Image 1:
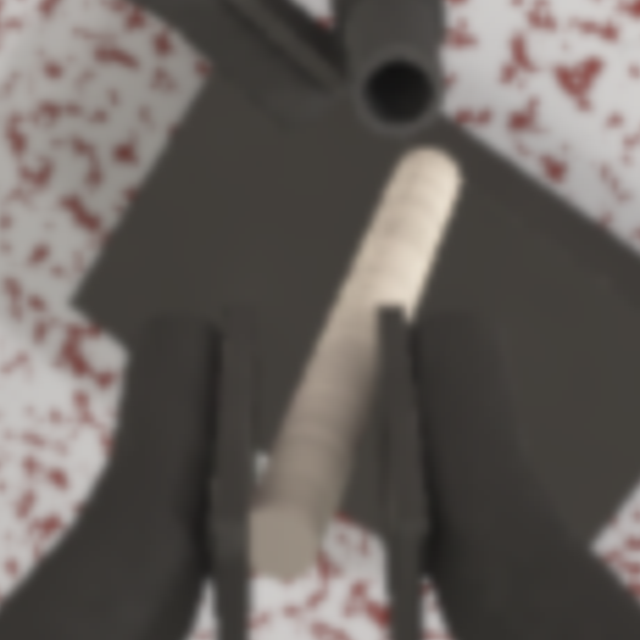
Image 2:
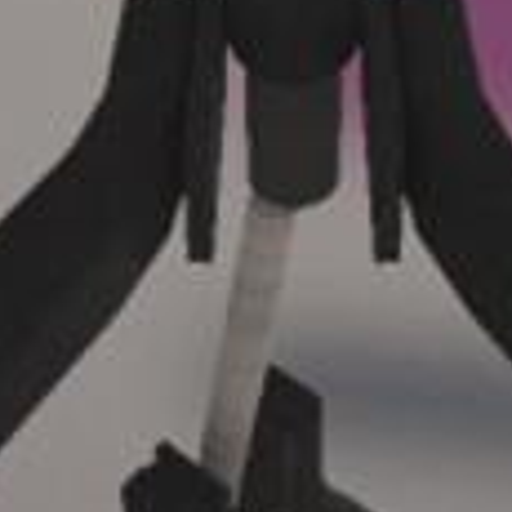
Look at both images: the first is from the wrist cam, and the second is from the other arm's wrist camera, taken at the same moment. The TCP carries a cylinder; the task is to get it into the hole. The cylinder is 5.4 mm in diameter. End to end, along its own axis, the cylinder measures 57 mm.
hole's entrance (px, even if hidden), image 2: [293, 176]
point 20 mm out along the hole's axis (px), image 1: [409, 179]
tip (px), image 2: [274, 203]
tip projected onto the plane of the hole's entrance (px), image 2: [273, 142]
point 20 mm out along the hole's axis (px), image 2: [293, 297]
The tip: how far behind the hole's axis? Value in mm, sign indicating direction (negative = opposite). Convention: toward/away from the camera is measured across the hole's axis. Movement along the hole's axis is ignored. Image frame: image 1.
4.7
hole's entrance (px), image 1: [398, 92]
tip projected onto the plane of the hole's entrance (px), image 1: [421, 137]
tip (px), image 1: [427, 178]
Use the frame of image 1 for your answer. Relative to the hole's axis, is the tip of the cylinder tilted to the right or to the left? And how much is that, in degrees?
13° right
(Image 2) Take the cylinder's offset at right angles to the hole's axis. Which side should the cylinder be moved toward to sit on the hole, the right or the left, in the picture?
right
